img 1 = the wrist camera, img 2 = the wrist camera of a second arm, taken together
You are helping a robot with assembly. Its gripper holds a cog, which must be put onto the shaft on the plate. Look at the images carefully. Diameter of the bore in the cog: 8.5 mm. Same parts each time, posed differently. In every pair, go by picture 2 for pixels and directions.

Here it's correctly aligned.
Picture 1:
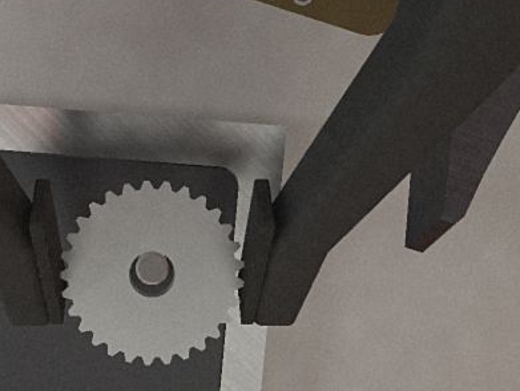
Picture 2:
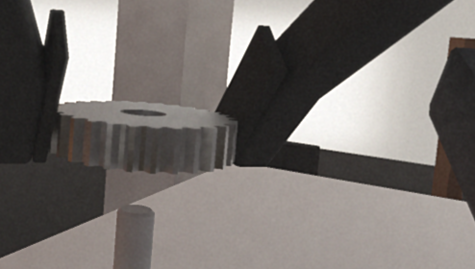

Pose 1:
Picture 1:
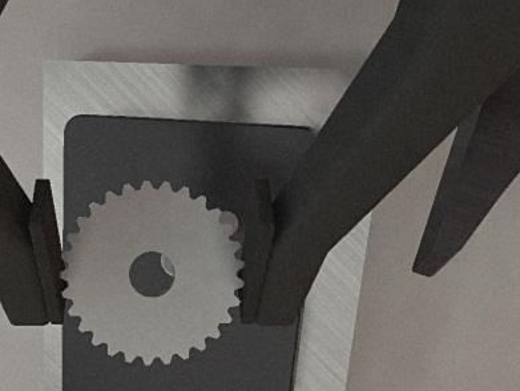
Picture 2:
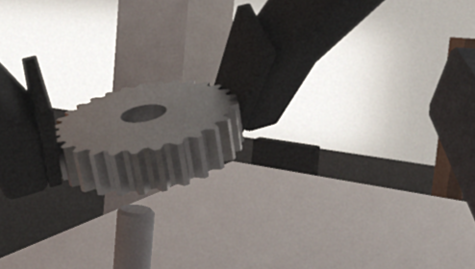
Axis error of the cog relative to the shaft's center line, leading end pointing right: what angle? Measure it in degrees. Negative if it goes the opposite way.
14

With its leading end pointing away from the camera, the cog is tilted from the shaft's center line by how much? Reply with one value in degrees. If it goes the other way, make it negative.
14

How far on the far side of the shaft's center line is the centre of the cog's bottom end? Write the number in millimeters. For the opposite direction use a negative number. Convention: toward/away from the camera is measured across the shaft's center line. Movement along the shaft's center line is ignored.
0

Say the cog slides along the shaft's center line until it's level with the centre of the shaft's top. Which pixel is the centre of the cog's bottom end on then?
(145, 208)

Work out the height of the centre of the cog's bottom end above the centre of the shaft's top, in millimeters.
11 mm

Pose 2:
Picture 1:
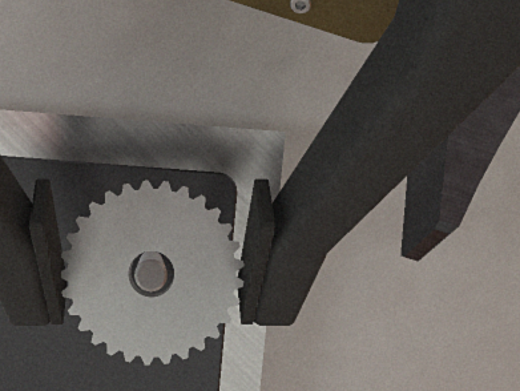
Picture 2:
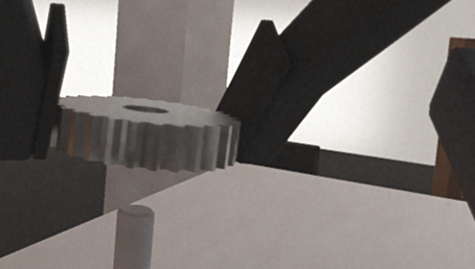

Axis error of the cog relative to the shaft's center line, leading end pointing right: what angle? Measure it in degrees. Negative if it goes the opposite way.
-2

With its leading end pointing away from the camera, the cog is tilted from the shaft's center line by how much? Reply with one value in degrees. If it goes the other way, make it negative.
0

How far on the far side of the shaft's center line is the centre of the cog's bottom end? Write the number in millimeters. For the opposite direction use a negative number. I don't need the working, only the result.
-2

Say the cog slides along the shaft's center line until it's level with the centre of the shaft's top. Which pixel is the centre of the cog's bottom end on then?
(136, 211)

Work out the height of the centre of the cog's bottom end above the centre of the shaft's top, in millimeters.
11 mm

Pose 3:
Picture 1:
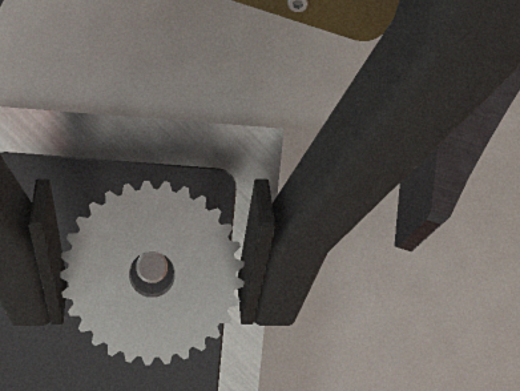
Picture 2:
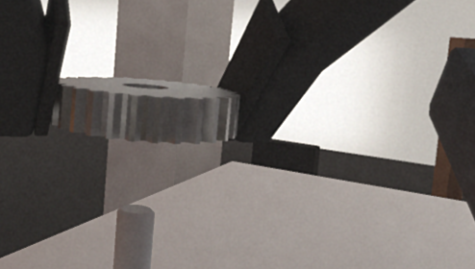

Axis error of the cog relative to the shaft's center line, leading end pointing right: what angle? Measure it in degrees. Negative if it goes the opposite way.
0

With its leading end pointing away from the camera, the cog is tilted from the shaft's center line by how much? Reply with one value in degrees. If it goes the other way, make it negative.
0

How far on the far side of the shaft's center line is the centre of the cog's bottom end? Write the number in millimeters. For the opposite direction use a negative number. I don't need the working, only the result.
0

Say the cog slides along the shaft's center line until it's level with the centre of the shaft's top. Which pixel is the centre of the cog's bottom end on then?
(136, 208)

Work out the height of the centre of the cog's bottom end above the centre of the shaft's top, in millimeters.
15 mm
